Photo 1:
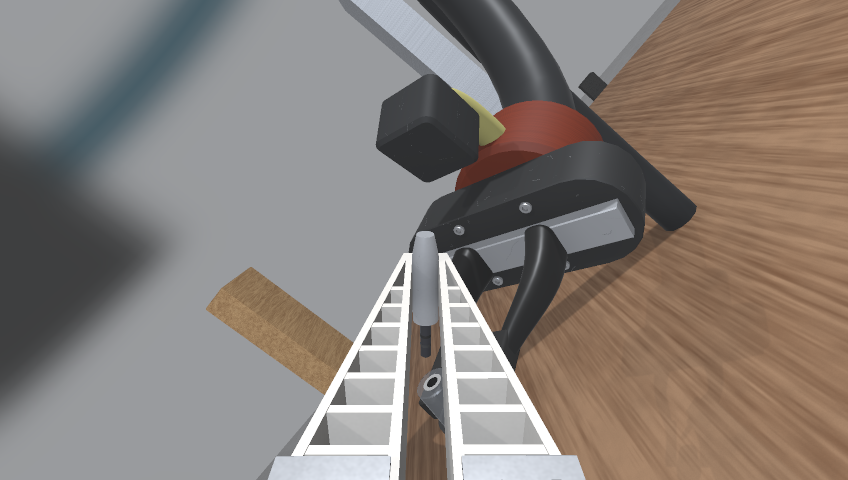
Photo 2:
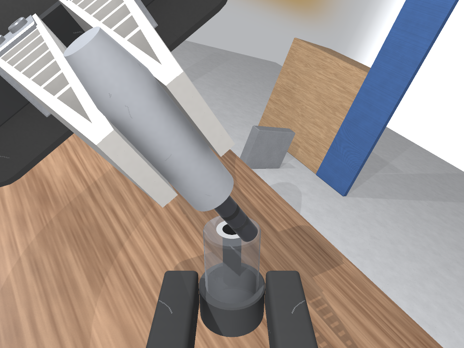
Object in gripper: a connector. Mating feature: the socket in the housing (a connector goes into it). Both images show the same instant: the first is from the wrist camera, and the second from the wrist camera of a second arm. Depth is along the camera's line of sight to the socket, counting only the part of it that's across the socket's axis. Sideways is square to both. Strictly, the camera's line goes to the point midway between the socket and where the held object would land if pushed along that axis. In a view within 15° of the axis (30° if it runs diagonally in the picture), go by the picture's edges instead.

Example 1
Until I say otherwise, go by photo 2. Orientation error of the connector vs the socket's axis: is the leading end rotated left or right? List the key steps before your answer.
Leading end at (250, 234)
30 mm back along its center line: (151, 121)
If it were straight, that would be at (255, 70)
The difference has a component of 99.6 px left
At about 7.09 px/mm, that's 99.6 / 7.09 = 14.0 mm
Its back end leans asin(14.0 / 30) = 28° that way, so its leading end points right
=> Right

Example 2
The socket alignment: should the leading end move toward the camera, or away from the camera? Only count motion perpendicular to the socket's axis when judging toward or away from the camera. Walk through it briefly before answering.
Photo 2: leading end at (250, 234), socket at (232, 229)
Photo 1: leading end at (425, 355), socket at (432, 382)
Let g be the gap along the axis, d the offset away from photo 2's camera, and s the offset to the right in photo 2
s ≈ 3.6 mm
In photo 2 it looks -1.1 mm out along the axis: 0.8 g + 0.59 d - 0.02 s = -1.1
In photo 1 it looks 7.7 mm out along the axis: 0.83 g - 0.33 d + 0.45 s = 7.7
Solving: g = 4.3 mm, d = -7.6 mm
=> Away

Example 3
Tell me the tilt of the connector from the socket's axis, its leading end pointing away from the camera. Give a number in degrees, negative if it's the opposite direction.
18
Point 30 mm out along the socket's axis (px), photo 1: (376, 314)
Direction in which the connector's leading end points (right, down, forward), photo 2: [0.48, 0.61, 0.63]
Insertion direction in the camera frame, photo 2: [0.00, 0.88, 0.47]
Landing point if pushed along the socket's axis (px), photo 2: (250, 253)
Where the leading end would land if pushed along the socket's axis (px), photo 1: (432, 364)

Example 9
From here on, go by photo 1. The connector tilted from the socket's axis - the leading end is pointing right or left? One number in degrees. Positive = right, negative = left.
-30

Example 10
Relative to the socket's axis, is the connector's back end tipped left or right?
Right
